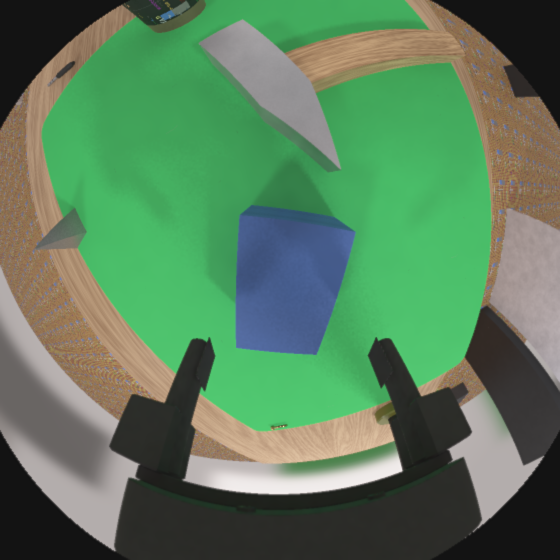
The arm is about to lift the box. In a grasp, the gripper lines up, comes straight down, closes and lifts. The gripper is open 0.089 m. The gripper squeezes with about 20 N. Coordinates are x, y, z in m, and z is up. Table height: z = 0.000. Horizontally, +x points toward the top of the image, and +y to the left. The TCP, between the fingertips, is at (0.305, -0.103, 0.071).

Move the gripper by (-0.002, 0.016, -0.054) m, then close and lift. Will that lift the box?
Yes
